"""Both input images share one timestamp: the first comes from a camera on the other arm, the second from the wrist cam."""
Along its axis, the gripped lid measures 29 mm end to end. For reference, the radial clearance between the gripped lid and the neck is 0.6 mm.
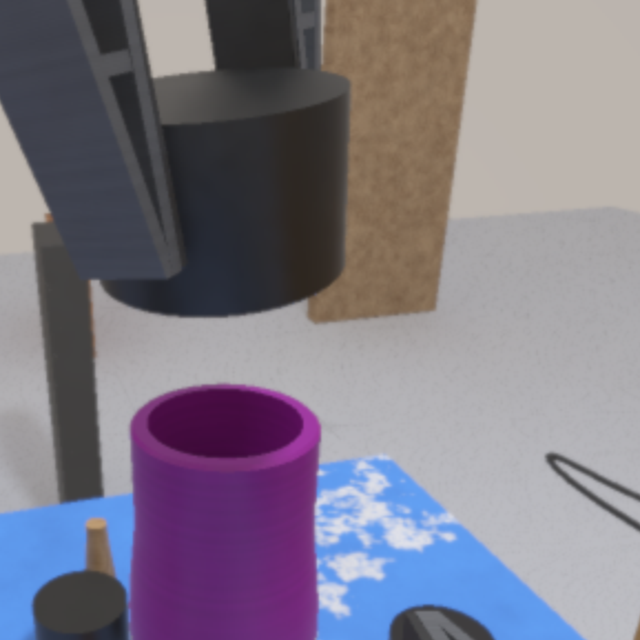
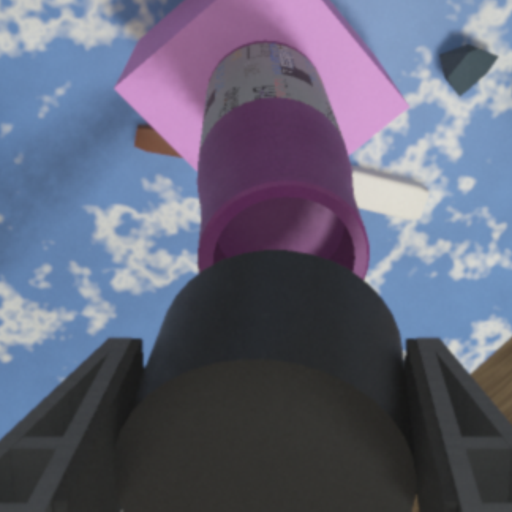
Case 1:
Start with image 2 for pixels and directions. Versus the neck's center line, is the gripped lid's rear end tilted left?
yes
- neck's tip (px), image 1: [224, 420]
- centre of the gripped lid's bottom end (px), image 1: [220, 265]
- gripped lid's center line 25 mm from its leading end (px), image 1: [211, 121]
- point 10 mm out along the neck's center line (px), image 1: [225, 374]
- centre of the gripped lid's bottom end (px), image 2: [280, 355]
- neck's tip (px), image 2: [284, 261]
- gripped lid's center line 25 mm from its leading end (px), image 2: [266, 461]
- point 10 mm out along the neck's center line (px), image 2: [287, 285]
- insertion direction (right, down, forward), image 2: [-0.10, -0.35, 0.93]
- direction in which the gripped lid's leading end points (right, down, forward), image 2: [0.04, -0.36, 0.93]
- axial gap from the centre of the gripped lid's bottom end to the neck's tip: 32.6 mm
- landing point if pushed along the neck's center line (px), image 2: [272, 263]
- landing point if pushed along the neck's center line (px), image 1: [219, 425]
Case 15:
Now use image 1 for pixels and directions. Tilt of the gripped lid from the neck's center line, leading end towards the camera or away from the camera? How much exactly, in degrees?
away, 7.3°
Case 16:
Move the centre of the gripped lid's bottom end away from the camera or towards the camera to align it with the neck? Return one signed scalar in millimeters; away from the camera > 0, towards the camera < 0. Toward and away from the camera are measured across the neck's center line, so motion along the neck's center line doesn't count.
+2.5
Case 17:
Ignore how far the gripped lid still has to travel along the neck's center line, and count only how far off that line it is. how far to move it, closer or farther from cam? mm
farther, 2.5 mm
